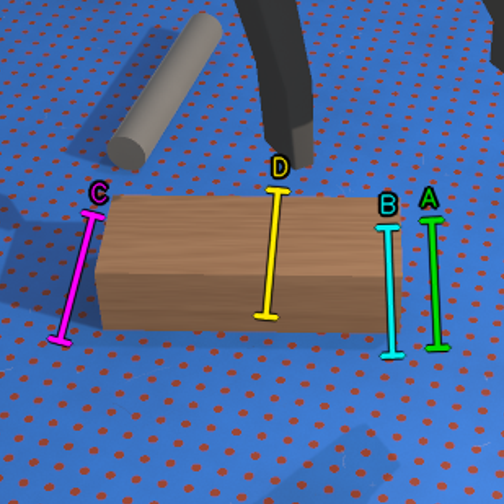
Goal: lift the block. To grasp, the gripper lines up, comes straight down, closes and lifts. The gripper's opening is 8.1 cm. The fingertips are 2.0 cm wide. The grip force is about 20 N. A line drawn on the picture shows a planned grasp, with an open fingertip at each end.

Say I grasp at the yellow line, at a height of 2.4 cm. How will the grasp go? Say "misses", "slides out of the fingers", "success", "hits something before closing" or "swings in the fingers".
success
